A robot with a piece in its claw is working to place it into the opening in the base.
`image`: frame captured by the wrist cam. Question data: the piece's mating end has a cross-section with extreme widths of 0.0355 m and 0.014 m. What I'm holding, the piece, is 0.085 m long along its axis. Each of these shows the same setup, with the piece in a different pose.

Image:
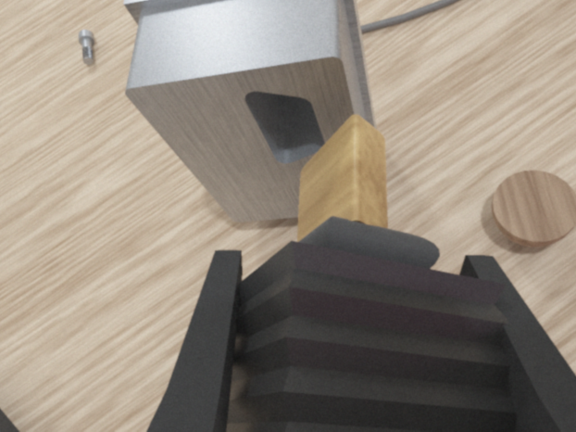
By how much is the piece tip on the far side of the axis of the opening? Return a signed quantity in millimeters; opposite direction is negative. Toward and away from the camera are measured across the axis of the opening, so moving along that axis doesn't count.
-2.4
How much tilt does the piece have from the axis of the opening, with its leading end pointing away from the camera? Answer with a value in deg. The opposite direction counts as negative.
0
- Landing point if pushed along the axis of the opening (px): (343, 123)
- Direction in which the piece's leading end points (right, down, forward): [0.05, -0.91, 0.42]

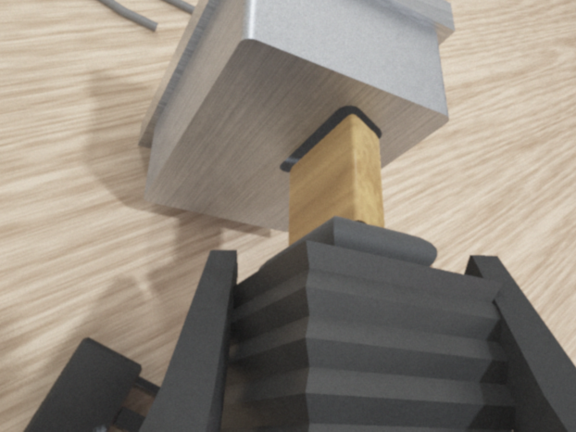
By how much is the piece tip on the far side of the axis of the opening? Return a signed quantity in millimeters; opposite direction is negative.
-0.4
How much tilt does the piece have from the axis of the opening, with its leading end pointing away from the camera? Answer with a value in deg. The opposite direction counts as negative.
0
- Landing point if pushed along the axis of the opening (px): (336, 147)
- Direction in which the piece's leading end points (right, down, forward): [0.01, -0.90, 0.43]

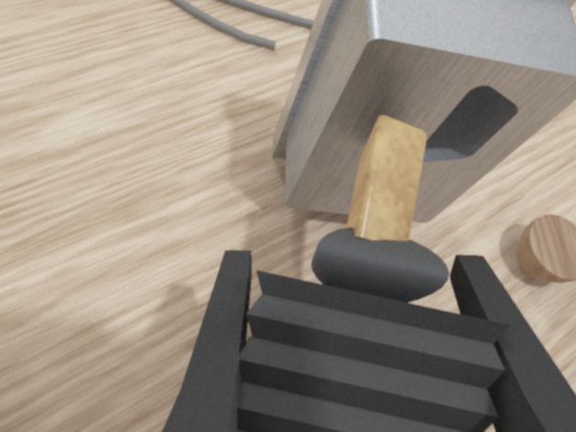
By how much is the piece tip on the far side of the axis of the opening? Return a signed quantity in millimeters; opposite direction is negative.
-12.7
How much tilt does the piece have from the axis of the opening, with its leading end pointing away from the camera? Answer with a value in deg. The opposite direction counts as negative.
-11
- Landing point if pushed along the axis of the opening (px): (391, 118)
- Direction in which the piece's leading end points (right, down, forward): [0.21, -0.96, 0.17]

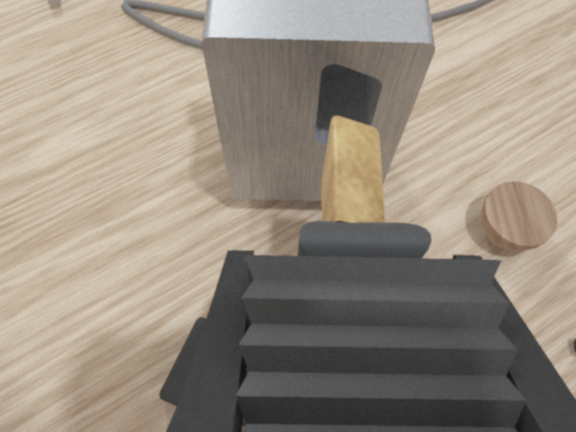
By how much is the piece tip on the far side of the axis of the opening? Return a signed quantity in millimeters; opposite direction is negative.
-0.3
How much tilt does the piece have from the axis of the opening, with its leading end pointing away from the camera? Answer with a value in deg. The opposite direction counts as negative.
0
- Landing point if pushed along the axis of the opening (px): (347, 108)
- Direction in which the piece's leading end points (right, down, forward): [0.01, -0.90, 0.43]

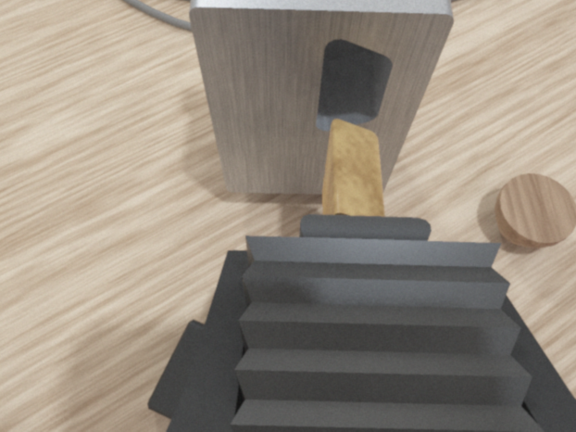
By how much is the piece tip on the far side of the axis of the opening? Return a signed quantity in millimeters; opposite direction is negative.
18.2
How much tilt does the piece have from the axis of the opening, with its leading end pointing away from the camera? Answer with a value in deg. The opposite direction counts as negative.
7
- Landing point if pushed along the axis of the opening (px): (347, 128)
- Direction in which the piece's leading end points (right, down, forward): [0.02, -0.85, 0.53]
